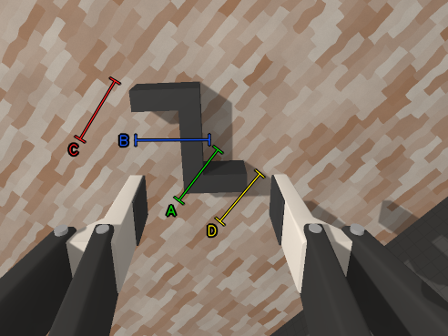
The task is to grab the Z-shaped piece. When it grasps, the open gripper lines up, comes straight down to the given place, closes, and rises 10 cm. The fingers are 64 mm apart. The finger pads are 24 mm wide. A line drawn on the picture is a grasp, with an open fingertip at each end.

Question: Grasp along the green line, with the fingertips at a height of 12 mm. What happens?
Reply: It's held firmly, and lifts cleanly.
